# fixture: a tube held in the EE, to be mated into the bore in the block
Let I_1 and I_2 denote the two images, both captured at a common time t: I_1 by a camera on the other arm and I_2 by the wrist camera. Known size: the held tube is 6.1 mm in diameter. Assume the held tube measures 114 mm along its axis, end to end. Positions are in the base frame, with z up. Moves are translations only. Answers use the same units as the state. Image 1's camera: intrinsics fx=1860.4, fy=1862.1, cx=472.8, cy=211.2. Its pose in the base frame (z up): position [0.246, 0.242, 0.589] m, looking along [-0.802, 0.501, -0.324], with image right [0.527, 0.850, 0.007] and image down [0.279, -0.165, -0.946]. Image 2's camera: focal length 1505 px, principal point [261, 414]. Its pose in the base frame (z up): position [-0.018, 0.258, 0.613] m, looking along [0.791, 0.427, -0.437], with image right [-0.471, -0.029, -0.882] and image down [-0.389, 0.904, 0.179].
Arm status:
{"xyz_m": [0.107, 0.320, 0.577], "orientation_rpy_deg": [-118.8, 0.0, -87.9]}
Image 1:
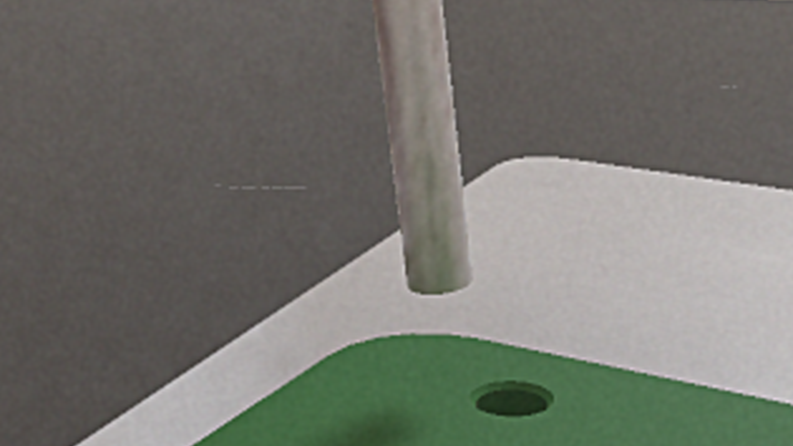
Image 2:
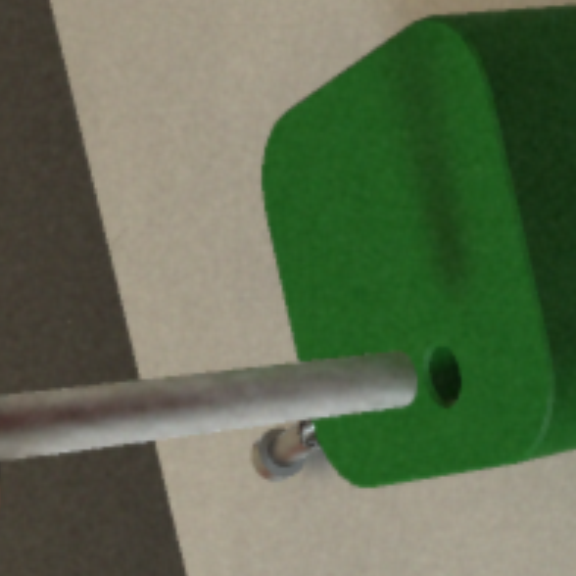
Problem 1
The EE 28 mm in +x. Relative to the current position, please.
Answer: [0.028, 0.000, 0.000]
